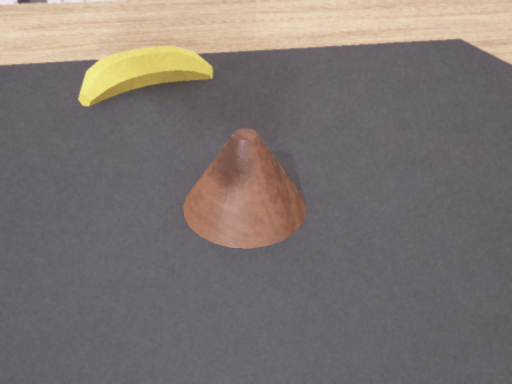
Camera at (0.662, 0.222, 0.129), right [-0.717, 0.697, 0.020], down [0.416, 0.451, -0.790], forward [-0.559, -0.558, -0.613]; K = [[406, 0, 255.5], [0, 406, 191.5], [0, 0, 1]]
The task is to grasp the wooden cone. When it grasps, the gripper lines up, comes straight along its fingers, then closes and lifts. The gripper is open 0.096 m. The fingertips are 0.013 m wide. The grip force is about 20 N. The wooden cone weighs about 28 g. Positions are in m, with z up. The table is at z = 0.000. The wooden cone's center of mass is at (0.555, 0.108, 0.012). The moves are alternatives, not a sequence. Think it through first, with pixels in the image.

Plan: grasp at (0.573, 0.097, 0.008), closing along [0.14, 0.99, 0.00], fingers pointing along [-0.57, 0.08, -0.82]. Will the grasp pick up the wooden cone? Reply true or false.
Open fingertips: (157, 152) and (263, 258)
Their height above the table: 0.008 m
Way in: clear.
The fingers overlap it by 0.008 m from their tips.
They meet a corner or a slope.
That's too steep for friction to hold.
Answer: false

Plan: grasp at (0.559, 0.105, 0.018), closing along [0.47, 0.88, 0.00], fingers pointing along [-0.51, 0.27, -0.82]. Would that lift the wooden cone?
Open fingertips: (215, 128) and (265, 248)
Their height above the table: 0.018 m
Way in: clear.
The fingers overlap it by 0.016 m from their tips.
They meet a corner or a slope.
That's too steep for friction to hold.
Answer: No.
